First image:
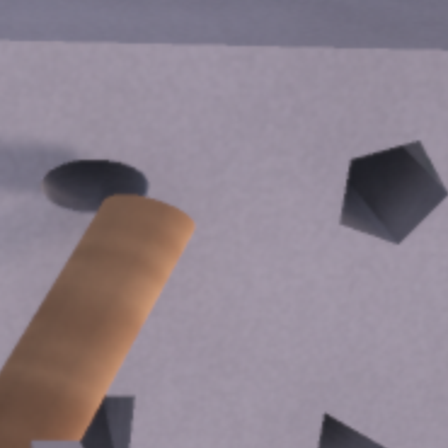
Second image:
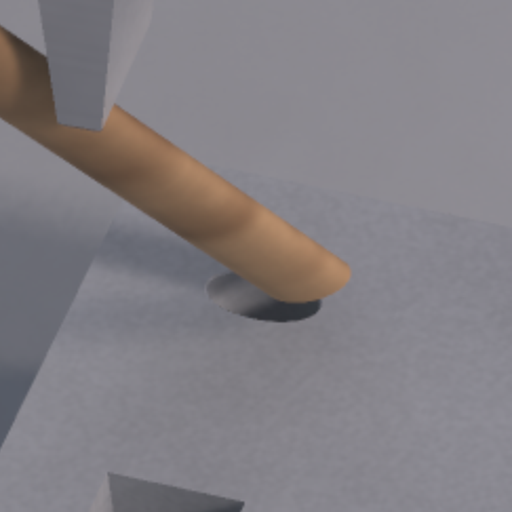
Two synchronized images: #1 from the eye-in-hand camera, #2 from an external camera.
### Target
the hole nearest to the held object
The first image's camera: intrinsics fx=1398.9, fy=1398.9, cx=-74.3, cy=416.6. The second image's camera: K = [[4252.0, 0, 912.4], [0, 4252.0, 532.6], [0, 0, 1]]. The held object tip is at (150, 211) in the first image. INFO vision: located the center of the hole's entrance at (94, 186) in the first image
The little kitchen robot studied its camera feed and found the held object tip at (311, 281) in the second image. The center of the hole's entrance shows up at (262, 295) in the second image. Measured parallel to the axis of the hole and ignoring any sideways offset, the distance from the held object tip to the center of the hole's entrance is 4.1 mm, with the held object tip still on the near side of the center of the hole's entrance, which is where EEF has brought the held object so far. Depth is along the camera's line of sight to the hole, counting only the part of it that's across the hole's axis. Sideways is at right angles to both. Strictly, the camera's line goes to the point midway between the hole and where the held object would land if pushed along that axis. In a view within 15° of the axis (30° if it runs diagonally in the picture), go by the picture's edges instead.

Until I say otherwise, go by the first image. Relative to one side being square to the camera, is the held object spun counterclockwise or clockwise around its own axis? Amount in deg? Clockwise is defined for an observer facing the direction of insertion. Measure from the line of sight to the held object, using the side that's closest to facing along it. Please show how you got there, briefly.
Across its tip, its midline runs from (112, 202) to (190, 221)
Square to the camera, that would run from (114, 191) to (187, 231)
So it's rolled about 21° counterclockwise
Answer: counterclockwise, 21°
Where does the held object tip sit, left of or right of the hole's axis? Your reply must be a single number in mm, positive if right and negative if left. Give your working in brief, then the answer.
Tip at (150, 211), hole at (94, 186)
Gap along the axis ≈ 4.1 mm
Pushed straight in, it lands at (144, 196)
Its miss has a component of 44.5 px right
Scale that way ≈ 10.67 px/mm
Offset = 44.5 / 10.67 = 4.2 mm
Answer: +4.2
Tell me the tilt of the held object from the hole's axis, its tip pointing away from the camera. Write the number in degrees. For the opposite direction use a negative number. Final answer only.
-11
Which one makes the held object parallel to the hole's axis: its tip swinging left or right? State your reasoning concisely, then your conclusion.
Tip at (150, 211)
20 mm back along its center line: (66, 358)
If it were straight, that would be at (185, 298)
The difference has a component of 133.6 px left
At about 12.23 px/mm, that's 133.6 / 12.23 = 10.9 mm
Its back end leans asin(10.9 / 20) = 33° that way, so its tip points right
Answer: left
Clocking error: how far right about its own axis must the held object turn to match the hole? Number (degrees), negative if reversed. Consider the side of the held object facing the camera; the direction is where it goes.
+2
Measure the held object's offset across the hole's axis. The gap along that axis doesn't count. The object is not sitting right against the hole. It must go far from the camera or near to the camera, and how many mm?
Near to the camera, by 2.7 mm.
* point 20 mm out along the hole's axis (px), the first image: (119, 268)
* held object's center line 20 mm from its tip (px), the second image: (169, 186)
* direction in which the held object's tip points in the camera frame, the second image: [0.46, 0.34, 0.82]
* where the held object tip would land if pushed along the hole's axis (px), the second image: (314, 314)
